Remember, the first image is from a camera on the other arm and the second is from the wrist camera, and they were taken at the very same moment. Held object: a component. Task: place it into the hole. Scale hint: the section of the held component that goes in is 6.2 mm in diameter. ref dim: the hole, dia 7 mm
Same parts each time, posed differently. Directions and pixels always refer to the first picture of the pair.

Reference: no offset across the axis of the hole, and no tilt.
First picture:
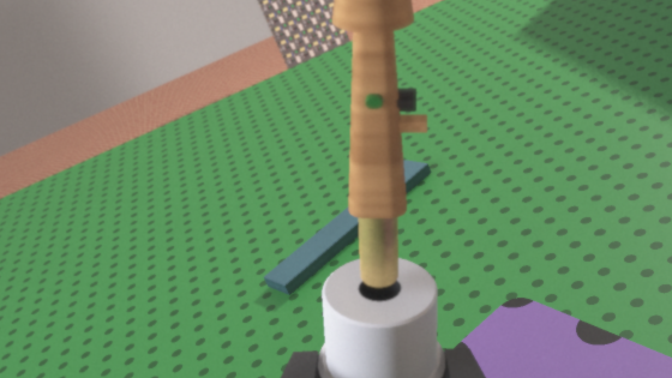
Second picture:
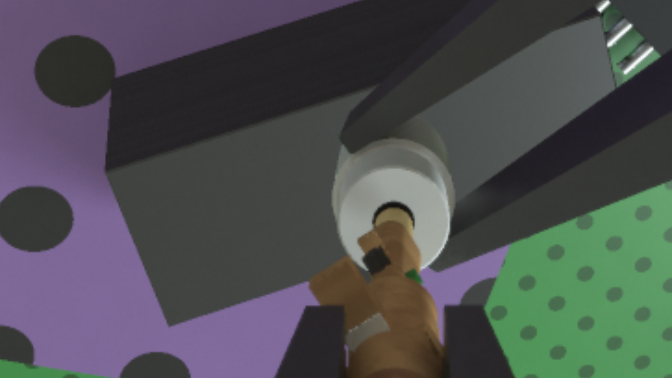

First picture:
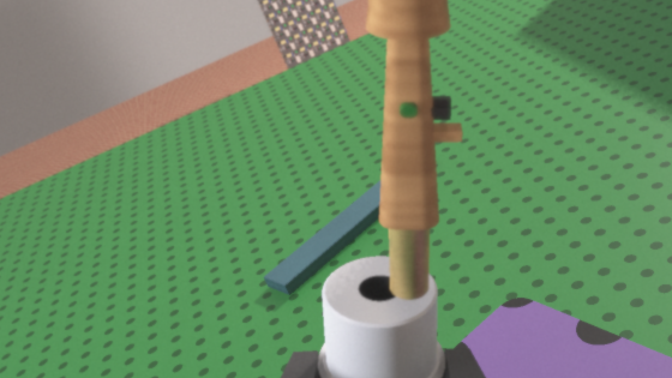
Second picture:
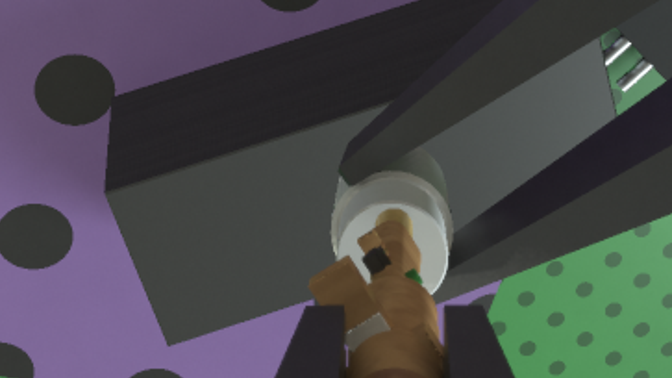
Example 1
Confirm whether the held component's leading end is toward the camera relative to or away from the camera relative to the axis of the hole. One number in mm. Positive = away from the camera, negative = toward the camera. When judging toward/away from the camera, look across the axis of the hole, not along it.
-3.5
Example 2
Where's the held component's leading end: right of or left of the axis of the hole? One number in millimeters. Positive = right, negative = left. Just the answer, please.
4.8
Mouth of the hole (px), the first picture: (379, 288)
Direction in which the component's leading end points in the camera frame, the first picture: [0.02, 0.90, 0.44]
